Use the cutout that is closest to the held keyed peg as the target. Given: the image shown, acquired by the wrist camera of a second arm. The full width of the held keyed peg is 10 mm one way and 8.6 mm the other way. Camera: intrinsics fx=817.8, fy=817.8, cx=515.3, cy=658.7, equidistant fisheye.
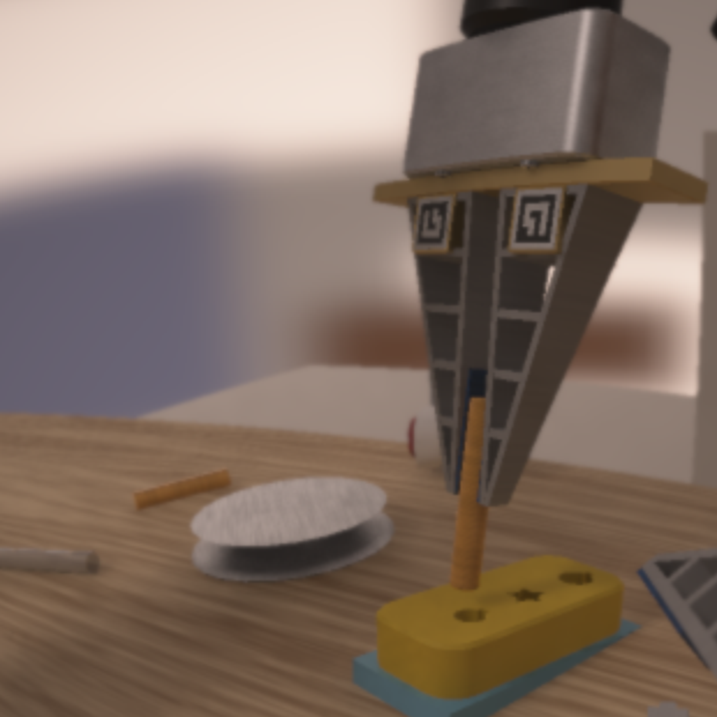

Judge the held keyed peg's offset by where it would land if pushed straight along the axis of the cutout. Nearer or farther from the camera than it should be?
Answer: farther

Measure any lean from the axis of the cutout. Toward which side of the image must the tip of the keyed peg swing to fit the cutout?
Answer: Right

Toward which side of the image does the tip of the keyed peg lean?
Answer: Left

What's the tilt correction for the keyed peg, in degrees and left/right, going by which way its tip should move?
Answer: 5° right

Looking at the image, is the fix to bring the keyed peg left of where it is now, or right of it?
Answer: The fix is to bring it right.

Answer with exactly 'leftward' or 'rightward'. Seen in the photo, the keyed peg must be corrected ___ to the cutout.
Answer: rightward

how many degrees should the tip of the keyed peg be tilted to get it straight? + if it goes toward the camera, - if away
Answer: -4°
